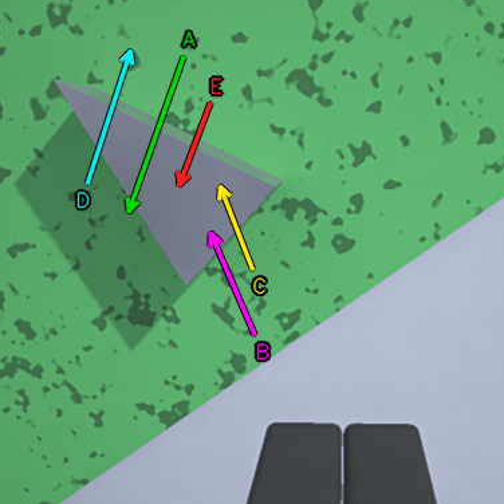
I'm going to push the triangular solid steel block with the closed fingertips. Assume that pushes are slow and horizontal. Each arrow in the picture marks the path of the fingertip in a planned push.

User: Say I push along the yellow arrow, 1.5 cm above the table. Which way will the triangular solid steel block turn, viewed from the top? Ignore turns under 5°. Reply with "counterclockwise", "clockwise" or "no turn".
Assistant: counterclockwise
